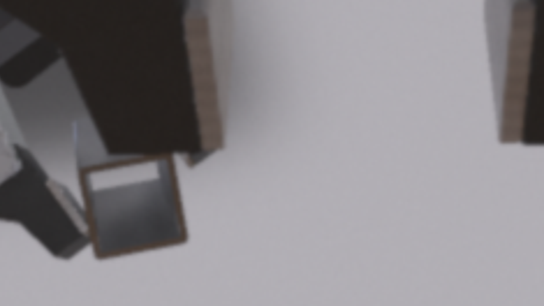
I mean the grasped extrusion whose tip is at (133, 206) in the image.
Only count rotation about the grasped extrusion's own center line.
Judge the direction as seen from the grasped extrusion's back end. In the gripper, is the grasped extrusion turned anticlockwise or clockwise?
anticlockwise

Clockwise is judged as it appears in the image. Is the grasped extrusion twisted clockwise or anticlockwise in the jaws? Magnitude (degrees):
26.1° clockwise

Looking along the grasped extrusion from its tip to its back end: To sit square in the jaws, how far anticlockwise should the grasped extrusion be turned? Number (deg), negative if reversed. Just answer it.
26.1

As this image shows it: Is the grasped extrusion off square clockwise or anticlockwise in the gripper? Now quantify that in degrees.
26.1° clockwise
